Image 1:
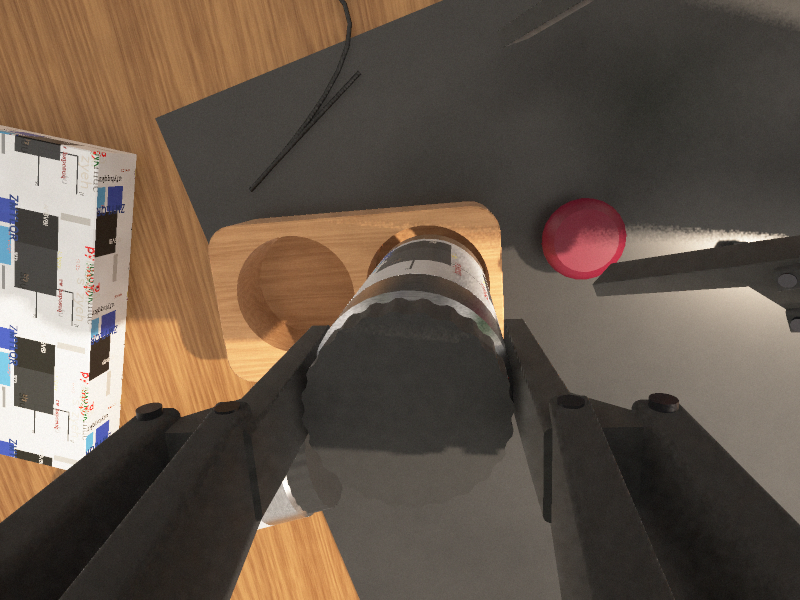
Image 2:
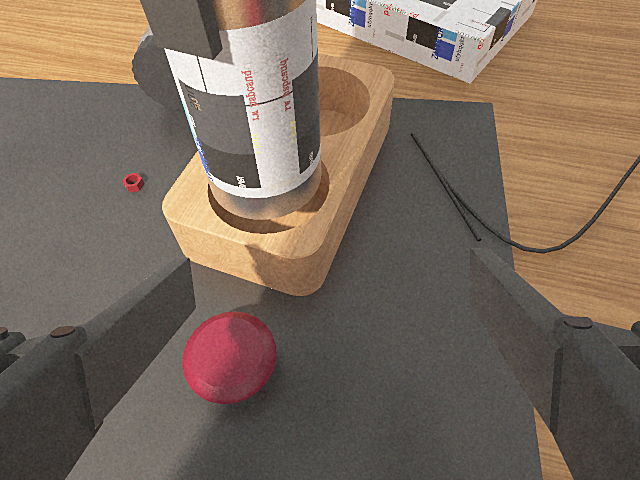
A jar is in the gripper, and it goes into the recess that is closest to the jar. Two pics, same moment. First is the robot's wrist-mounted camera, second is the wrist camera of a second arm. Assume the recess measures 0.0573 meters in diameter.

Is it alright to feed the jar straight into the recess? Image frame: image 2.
Yes. It's lined up and straight, so guide it straight in.

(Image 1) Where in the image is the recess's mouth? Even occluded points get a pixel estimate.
[427, 287]

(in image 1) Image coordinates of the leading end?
[429, 289]

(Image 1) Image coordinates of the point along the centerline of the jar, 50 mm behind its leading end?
[423, 321]

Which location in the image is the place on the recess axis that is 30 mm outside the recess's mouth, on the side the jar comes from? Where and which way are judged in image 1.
[424, 303]

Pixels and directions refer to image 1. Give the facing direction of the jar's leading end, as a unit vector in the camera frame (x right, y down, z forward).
[0.10, -0.25, 0.96]

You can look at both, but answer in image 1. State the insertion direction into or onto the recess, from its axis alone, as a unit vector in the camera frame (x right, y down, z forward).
[0.09, -0.25, 0.96]

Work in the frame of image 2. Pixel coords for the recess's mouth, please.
[268, 183]

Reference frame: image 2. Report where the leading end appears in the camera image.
[266, 178]

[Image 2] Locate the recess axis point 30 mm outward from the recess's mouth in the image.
[260, 136]

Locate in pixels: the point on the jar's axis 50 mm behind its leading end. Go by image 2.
[250, 87]

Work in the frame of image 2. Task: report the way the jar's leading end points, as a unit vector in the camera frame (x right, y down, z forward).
[0.04, 0.57, 0.82]

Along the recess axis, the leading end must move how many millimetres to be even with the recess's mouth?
5.4 mm

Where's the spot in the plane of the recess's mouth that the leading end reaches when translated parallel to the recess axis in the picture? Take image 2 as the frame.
[267, 185]

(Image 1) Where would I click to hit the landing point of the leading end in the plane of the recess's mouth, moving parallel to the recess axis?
[430, 286]
